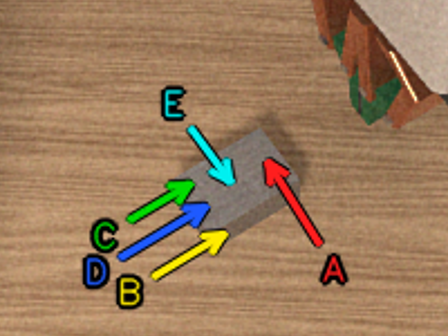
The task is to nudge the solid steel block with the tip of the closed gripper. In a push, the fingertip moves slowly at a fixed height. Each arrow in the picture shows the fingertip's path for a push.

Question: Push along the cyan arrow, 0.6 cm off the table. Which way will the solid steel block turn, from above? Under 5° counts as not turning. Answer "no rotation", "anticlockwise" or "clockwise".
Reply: no rotation
